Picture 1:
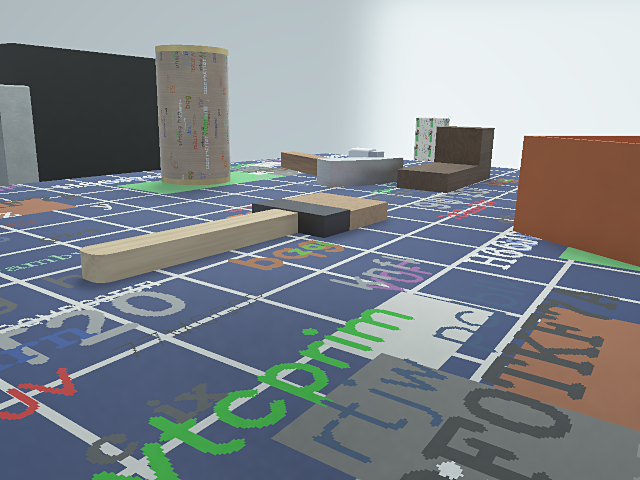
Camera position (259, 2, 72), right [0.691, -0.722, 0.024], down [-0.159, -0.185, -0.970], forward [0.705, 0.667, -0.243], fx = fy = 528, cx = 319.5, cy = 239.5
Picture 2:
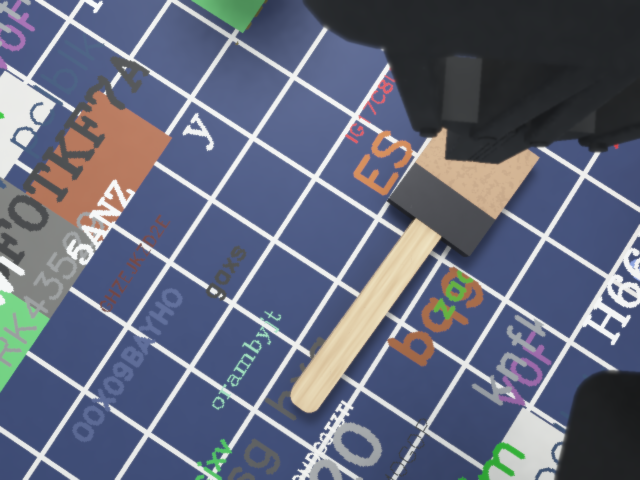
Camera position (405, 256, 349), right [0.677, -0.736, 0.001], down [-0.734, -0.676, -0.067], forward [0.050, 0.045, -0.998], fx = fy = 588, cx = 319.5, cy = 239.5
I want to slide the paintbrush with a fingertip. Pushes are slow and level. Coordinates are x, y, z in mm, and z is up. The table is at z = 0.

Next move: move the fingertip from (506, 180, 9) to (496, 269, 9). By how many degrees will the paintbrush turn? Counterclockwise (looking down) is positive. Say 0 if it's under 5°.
36
